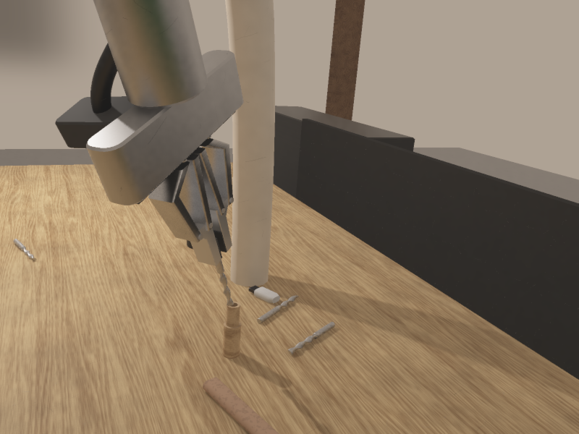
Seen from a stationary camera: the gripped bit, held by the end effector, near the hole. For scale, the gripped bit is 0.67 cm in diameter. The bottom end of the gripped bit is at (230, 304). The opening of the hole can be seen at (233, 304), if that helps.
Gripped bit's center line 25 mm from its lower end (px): (225, 286)
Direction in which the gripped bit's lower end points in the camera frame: [0.12, 0.78, 0.62]
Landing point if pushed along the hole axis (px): (230, 307)
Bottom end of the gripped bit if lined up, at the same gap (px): (233, 301)

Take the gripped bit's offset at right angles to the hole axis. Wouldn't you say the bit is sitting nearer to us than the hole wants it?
Yes

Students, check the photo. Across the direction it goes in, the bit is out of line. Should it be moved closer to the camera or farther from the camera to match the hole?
Farther

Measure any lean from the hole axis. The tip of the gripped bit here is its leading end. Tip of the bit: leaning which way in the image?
Right

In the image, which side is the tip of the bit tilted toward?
Right

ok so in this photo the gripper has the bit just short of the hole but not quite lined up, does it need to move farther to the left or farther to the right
farther to the right

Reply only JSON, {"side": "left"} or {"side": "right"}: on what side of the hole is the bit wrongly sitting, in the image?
{"side": "left"}

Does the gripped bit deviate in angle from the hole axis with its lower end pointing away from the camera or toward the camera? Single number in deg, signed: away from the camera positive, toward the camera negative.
20
